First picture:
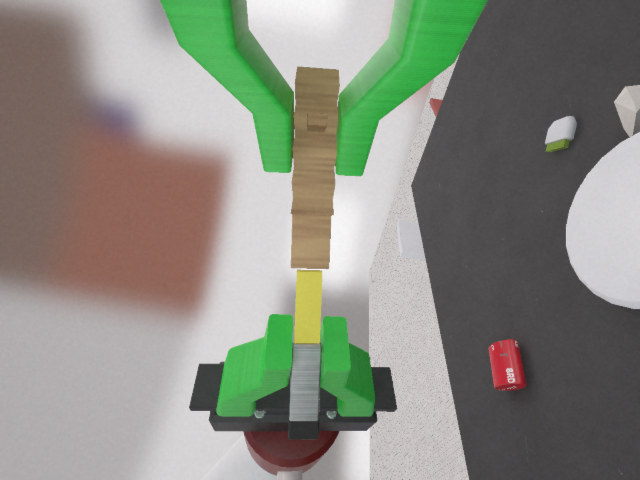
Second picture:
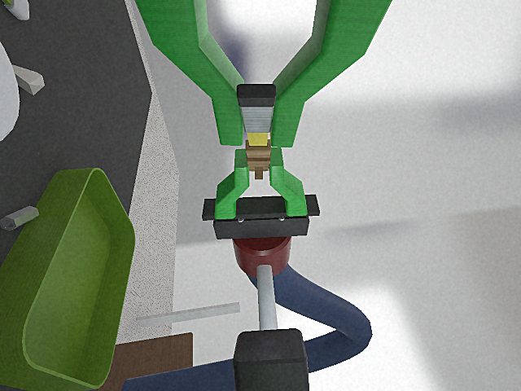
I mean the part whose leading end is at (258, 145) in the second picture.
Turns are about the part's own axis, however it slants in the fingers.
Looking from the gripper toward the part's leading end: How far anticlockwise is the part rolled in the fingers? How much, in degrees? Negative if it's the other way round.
2
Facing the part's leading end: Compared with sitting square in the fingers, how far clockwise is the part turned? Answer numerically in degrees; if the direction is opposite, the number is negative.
2
